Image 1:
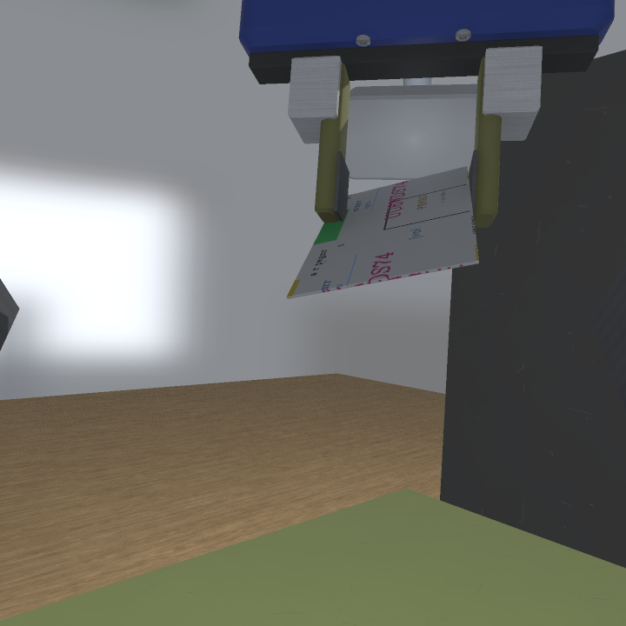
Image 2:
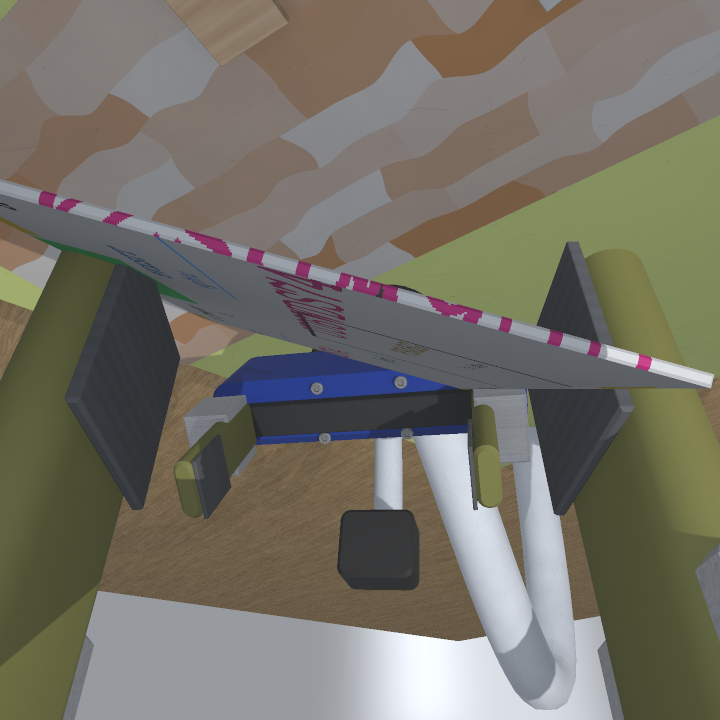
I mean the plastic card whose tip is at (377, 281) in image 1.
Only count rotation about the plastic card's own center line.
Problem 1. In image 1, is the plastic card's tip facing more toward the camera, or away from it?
toward

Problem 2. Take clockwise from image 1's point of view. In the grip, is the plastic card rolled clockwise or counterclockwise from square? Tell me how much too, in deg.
14° counterclockwise
